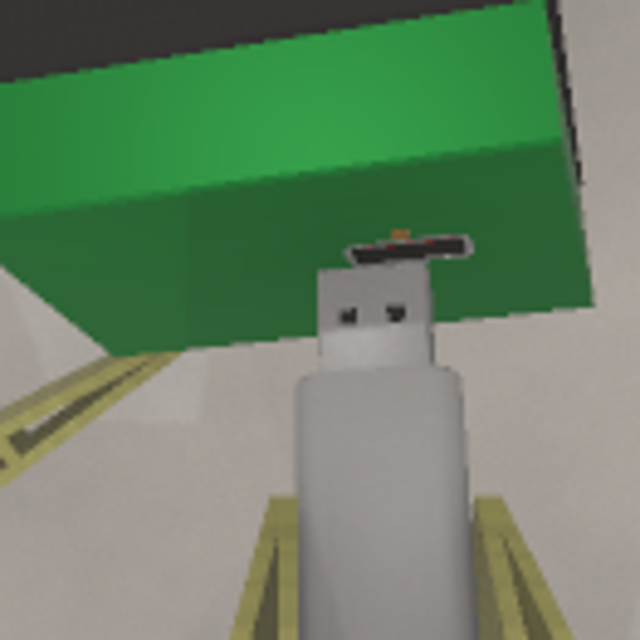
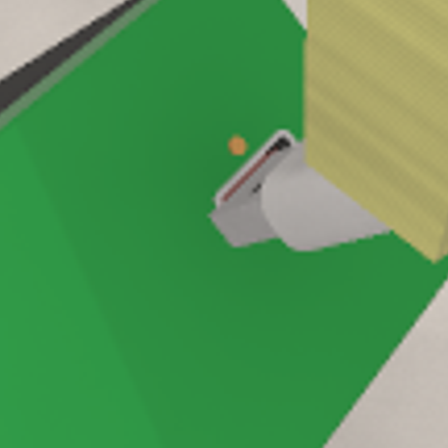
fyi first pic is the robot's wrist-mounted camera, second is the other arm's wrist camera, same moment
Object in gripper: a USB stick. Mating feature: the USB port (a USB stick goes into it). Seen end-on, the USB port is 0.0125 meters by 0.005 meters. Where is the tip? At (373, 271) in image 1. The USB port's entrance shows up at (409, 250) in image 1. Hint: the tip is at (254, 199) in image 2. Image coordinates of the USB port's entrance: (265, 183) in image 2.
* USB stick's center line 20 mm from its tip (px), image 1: (380, 453)
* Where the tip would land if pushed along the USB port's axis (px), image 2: (243, 203)
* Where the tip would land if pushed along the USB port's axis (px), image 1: (372, 254)
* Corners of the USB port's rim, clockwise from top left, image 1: (349, 249), (461, 235), (468, 252), (359, 265)

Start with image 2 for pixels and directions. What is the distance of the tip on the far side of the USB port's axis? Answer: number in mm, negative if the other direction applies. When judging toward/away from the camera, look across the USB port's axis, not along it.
-4

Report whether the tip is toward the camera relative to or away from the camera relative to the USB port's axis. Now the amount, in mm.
Toward, 4 mm
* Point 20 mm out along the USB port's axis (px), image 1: (420, 429)

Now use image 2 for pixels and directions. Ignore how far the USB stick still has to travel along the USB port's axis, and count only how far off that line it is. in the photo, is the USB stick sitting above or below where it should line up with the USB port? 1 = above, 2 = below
2
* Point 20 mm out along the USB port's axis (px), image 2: (379, 140)

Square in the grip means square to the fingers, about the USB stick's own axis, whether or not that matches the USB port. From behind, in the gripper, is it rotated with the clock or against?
against

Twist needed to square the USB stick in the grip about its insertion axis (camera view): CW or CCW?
CW
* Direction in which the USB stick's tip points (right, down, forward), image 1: [-0.01, -0.90, 0.43]

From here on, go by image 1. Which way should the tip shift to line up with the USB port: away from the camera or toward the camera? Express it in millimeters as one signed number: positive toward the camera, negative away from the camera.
0
